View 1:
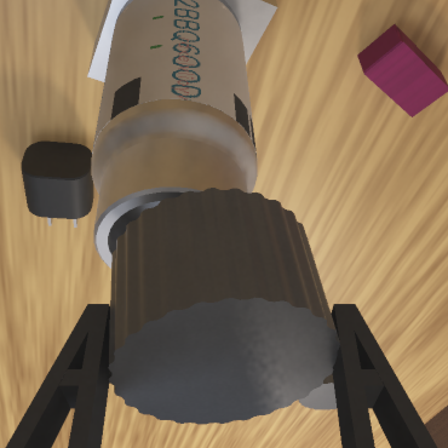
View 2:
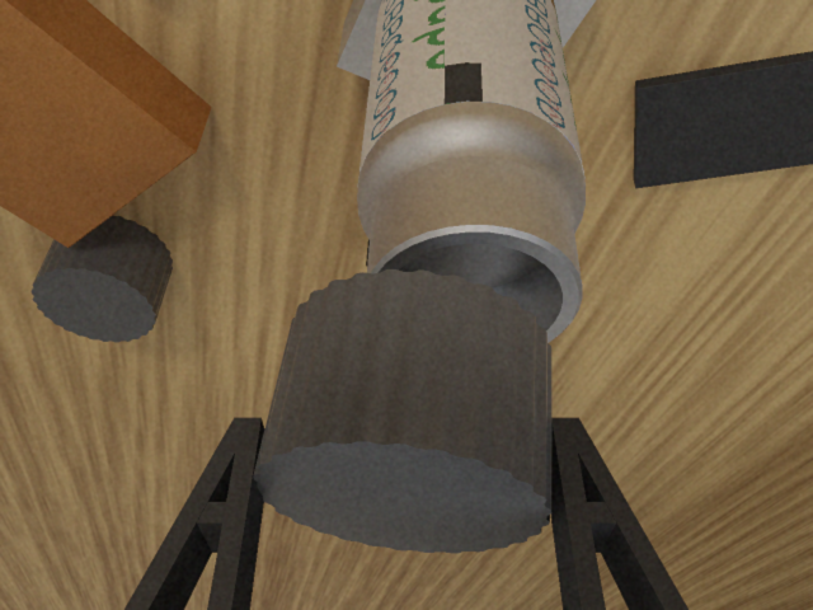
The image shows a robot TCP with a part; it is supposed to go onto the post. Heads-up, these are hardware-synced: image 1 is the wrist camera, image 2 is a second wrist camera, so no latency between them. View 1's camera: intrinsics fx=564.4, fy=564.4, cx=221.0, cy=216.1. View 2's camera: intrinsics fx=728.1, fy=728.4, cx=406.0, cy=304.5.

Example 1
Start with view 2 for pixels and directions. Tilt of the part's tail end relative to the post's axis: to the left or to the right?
Left
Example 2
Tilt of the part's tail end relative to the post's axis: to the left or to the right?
Left
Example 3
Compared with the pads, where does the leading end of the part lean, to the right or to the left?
Right
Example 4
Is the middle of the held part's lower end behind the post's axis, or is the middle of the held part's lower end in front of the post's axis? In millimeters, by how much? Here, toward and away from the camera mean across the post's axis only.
2.9 mm behind
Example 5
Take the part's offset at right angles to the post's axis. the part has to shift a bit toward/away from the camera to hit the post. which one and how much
toward, 2.9 mm
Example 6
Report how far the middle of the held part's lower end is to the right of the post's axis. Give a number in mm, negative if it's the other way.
-9.6
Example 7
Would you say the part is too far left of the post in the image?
Yes
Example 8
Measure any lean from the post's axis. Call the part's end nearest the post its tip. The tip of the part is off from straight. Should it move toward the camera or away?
away
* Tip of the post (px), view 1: [173, 245]
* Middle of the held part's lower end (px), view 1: [211, 261]
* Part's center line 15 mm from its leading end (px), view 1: [218, 312]
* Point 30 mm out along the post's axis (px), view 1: [170, 352]
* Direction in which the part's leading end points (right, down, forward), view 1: [-0.11, -0.69, 0.71]
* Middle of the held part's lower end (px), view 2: [419, 349]
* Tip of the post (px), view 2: [472, 304]
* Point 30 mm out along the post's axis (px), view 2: [476, 452]
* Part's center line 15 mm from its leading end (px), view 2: [410, 424]
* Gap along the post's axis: 8.2 mm
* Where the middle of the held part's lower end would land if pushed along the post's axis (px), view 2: [420, 314]
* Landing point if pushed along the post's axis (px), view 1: [210, 235]
